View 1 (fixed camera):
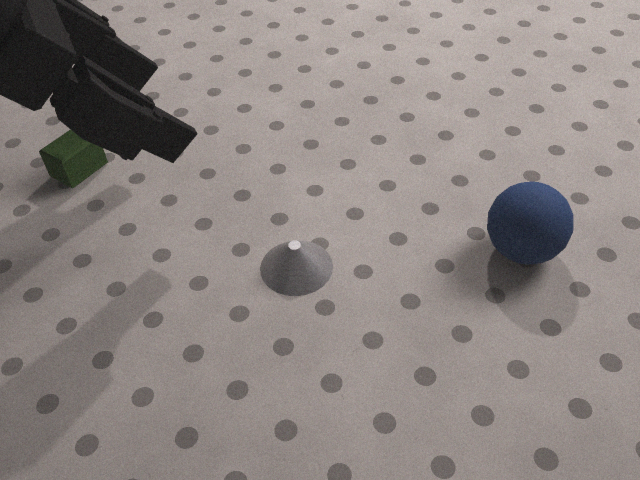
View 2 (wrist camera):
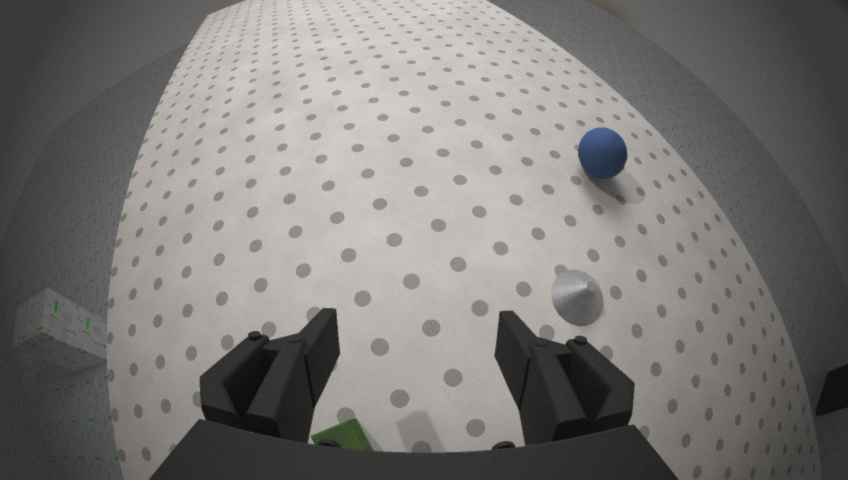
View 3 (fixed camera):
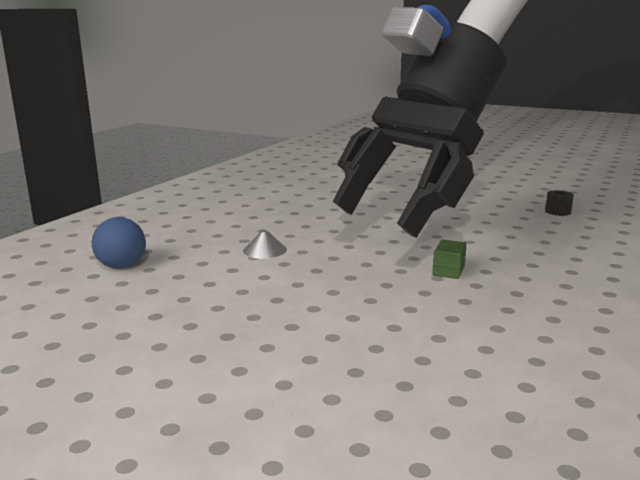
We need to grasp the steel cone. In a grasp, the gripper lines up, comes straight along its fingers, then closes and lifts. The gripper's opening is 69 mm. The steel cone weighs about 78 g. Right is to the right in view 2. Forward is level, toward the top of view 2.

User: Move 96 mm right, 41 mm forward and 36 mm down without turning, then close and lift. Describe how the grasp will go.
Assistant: It slips out of the fingers as they lift.

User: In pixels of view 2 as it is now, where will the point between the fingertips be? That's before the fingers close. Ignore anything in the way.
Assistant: (569, 277)
